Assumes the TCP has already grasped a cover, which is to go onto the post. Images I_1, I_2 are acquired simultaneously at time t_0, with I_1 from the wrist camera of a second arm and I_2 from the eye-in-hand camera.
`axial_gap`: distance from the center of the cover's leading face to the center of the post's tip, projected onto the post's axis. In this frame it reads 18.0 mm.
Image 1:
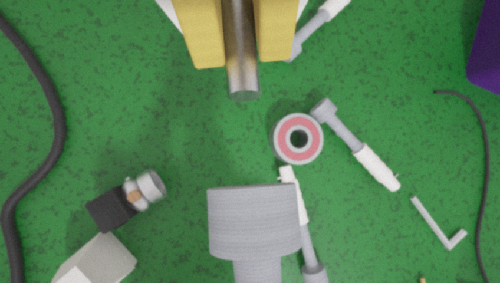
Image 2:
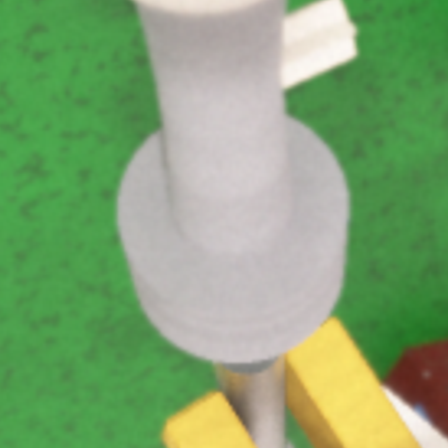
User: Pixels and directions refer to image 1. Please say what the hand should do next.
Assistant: It's lined up and straight, so slide it straight on.
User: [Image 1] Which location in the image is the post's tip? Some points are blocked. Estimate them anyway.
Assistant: (244, 96)
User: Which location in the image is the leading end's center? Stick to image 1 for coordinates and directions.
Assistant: (251, 185)
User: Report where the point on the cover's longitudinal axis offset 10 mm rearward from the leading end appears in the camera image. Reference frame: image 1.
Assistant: (255, 239)
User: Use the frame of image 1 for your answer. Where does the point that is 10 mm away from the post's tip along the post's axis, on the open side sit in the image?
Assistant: (247, 144)
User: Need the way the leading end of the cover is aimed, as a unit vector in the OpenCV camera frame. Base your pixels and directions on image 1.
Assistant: [-0.07, -0.98, 0.16]
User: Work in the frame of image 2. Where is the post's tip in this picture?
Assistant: (247, 338)
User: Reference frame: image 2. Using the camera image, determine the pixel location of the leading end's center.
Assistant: (238, 264)
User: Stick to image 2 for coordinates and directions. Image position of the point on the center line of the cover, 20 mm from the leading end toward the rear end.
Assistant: (226, 148)
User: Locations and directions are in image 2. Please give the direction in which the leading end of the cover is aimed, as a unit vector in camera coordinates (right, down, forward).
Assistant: [0.05, 0.41, 0.91]
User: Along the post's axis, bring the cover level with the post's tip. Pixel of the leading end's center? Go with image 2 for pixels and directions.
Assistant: (245, 339)
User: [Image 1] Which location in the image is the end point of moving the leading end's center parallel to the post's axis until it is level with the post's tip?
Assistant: (244, 96)
